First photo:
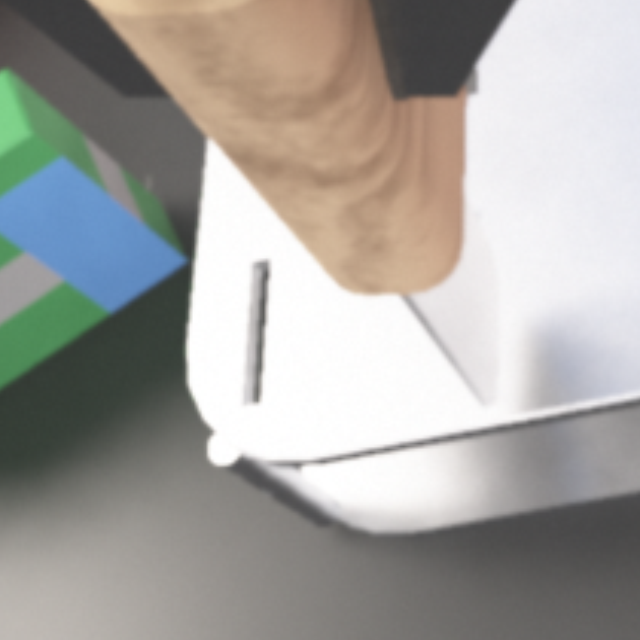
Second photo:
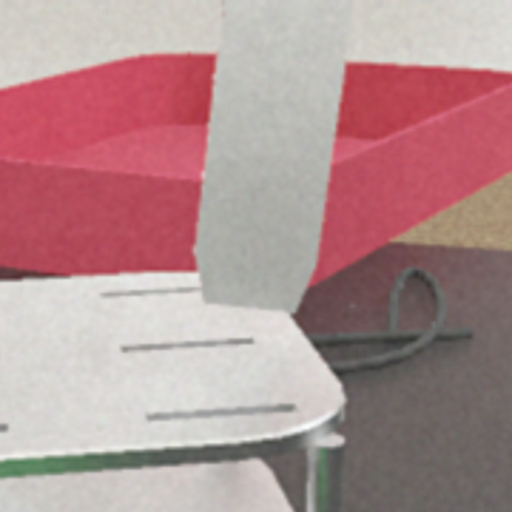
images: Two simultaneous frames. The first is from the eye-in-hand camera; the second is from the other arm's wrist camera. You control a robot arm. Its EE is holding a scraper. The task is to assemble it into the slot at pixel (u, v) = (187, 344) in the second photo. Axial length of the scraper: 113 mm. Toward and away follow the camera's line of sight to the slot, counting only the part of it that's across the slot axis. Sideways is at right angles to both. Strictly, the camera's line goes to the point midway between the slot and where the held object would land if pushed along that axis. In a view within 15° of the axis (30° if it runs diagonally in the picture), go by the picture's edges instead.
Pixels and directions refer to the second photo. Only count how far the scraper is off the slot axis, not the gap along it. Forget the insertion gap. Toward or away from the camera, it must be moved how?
Toward the camera
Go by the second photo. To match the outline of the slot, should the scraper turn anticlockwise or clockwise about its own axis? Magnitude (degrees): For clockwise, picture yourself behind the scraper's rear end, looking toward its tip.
Anticlockwise, 5°
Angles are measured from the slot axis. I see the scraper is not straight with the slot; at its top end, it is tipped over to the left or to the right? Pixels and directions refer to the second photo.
It is tipped to the right.
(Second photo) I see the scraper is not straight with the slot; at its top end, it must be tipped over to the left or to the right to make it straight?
It must be tipped to the left.
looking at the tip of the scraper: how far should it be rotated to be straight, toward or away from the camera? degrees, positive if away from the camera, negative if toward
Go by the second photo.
+12°
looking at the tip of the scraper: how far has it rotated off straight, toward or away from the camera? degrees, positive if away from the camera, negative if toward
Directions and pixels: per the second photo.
-12°
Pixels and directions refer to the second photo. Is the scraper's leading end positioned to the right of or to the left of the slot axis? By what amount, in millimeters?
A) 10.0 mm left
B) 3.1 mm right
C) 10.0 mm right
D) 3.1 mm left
C
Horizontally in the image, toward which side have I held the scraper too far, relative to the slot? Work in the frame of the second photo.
The right.
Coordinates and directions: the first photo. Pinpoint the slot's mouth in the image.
(472, 285)
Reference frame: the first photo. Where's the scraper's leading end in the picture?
(497, 343)
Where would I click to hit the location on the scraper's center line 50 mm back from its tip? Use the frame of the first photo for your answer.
(415, 205)
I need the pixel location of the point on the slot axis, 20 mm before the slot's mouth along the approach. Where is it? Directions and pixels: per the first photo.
(414, 218)
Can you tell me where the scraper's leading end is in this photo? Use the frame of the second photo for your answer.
(249, 308)
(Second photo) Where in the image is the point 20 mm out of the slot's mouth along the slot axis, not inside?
(187, 219)
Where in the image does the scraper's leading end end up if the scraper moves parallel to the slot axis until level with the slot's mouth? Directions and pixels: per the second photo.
(248, 332)
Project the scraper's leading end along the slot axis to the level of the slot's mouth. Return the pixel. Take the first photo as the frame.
(507, 355)
